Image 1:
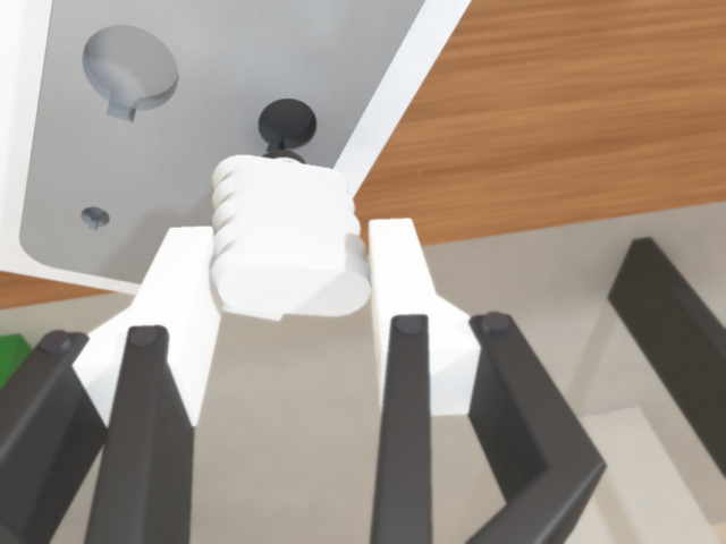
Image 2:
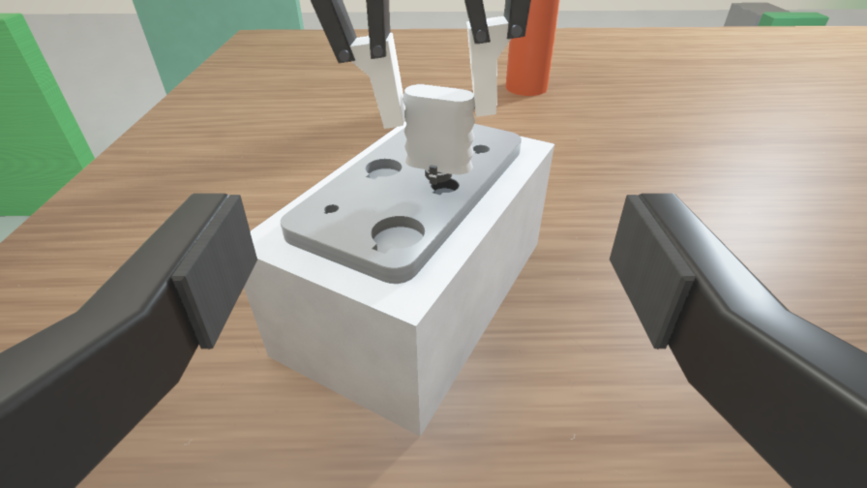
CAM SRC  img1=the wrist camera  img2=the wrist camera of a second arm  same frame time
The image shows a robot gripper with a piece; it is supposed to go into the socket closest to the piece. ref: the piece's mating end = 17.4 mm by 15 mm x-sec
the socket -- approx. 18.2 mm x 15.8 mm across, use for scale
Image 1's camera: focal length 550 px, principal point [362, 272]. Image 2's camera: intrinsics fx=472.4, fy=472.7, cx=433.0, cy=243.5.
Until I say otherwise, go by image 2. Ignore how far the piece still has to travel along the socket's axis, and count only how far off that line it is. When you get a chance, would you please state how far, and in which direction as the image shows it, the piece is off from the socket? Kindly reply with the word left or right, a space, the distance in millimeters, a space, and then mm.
left 3.6 mm
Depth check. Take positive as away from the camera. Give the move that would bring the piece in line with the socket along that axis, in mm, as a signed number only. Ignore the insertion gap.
+7.7
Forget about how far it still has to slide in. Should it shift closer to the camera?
No
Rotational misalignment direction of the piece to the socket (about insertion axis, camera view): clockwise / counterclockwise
counterclockwise
